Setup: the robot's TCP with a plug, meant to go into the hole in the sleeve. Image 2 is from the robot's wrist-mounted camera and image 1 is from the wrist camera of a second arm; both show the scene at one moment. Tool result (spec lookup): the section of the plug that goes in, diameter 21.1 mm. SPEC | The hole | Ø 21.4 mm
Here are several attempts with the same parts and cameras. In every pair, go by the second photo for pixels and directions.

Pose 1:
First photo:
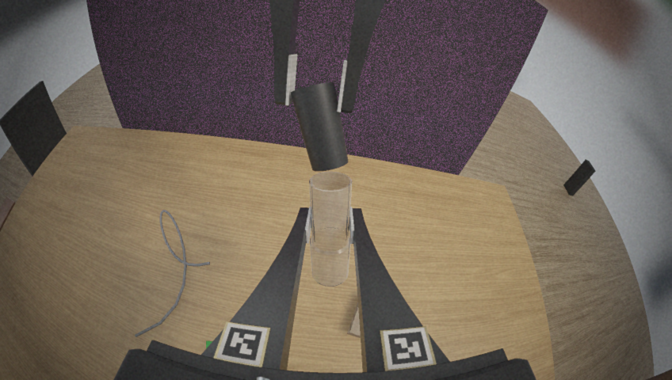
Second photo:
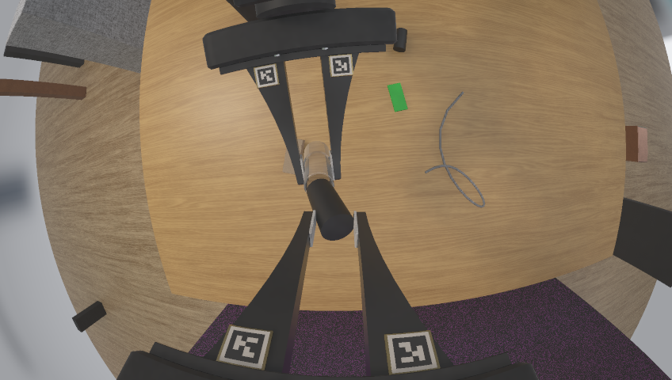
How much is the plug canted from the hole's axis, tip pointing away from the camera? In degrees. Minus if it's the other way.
-8
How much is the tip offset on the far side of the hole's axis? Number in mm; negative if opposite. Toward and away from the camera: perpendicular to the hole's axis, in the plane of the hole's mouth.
-2.7
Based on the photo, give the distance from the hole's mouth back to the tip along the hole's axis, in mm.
10.4

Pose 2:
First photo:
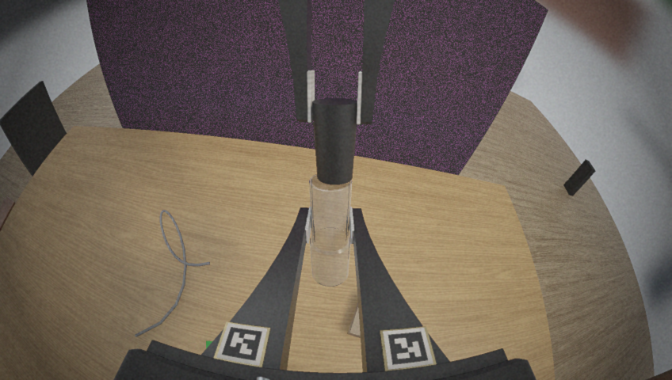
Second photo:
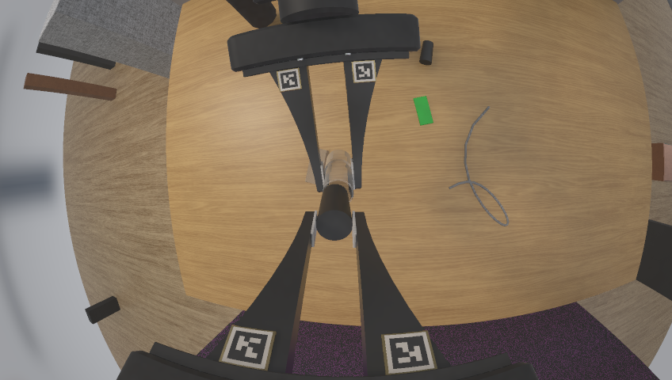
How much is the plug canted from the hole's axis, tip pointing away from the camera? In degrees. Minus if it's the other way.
0
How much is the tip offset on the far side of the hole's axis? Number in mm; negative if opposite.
0.7
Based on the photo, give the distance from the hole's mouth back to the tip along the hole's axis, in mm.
2.2

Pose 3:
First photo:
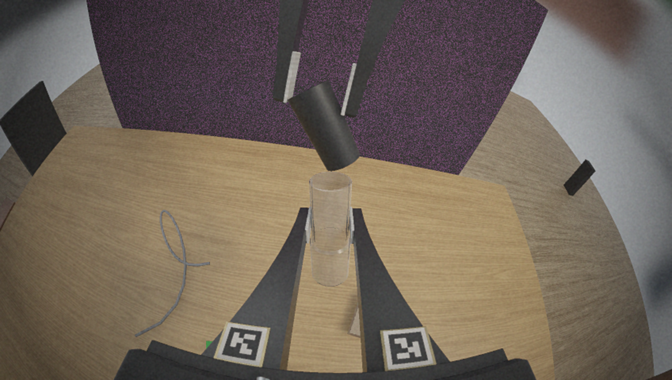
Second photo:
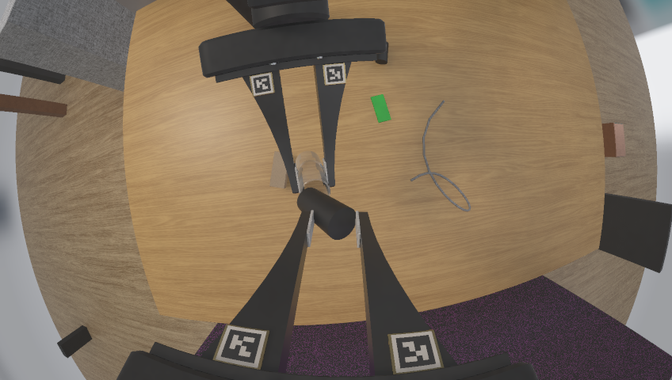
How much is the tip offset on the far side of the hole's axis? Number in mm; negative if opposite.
-1.7
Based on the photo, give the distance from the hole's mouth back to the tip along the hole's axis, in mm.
12.3
